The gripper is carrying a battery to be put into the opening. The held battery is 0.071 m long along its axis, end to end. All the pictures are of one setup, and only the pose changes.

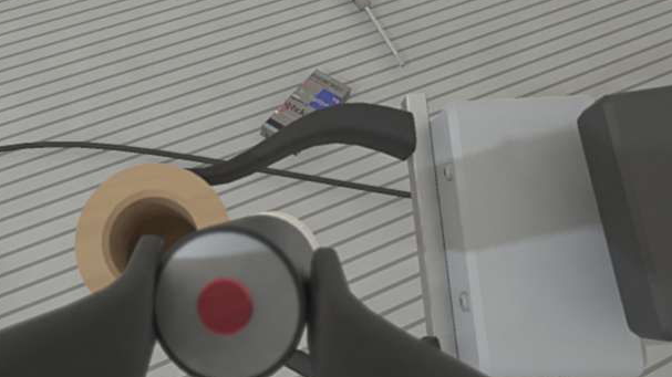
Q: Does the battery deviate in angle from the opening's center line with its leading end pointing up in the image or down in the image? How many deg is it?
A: Up, 10 degrees

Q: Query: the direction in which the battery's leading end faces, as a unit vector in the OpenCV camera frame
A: [0.21, 0.10, 0.97]

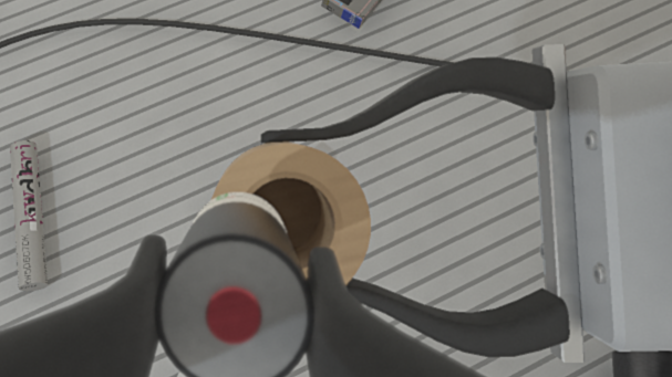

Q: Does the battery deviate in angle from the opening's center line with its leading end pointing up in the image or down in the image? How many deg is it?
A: 0 degrees

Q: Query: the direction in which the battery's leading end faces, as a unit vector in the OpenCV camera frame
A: [0.09, 0.03, 1.00]

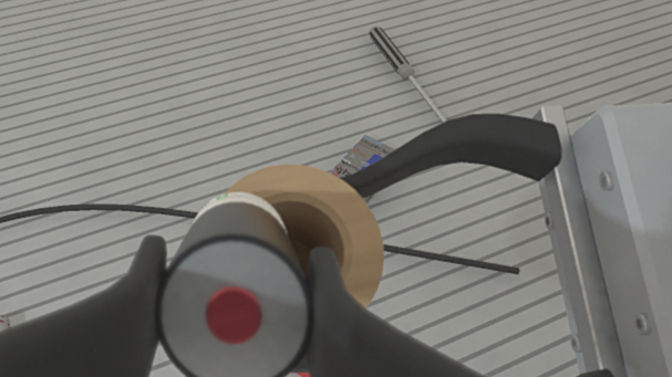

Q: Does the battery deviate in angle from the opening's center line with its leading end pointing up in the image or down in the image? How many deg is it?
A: Up, 22 degrees

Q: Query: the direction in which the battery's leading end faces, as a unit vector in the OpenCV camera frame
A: [0.09, 0.03, 1.00]

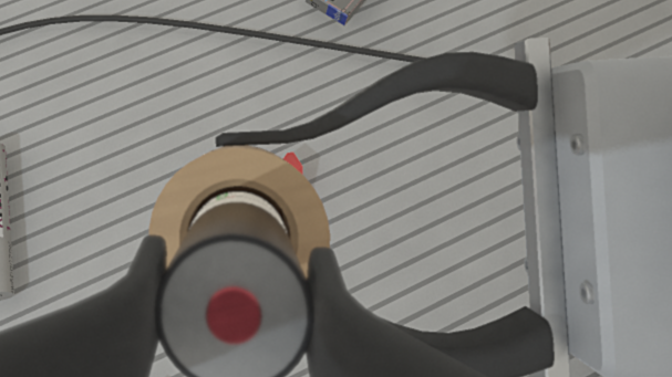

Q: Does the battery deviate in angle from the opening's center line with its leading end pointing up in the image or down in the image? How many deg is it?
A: 0 degrees

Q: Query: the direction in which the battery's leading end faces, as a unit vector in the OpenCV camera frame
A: [0.09, 0.03, 1.00]

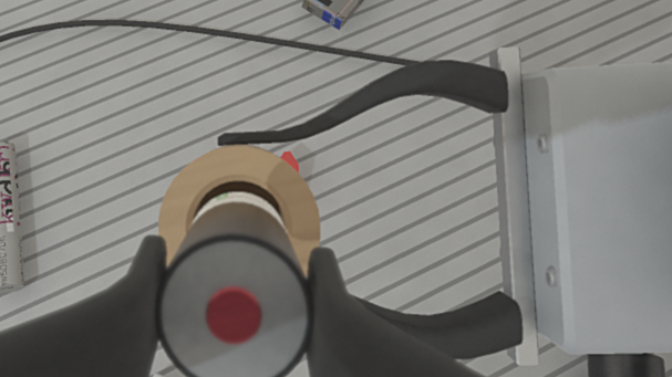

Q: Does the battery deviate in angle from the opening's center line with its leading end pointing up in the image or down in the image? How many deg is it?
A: 0 degrees

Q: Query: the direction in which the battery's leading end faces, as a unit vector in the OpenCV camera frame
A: [0.09, 0.03, 1.00]

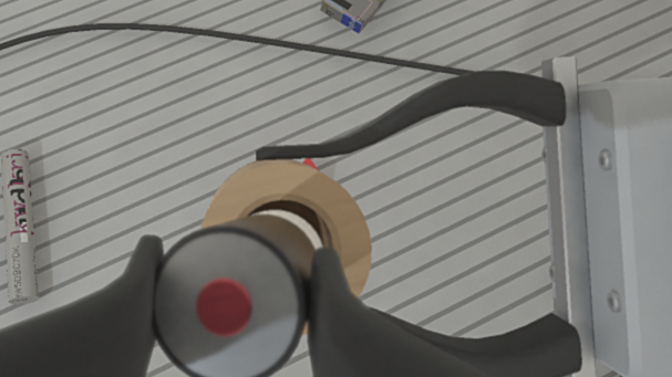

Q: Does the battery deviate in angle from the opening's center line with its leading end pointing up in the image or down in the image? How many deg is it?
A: Down, 4 degrees

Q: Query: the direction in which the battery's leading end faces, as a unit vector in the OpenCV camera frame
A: [0.22, 0.10, 0.97]

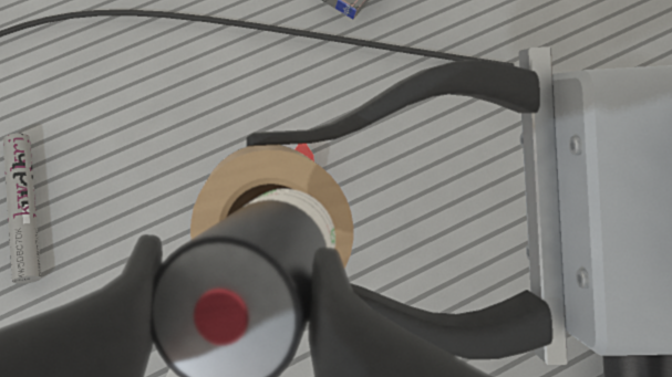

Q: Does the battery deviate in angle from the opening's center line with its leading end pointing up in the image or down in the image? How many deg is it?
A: 0 degrees

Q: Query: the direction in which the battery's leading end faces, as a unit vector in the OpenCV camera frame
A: [0.26, 0.01, 0.97]
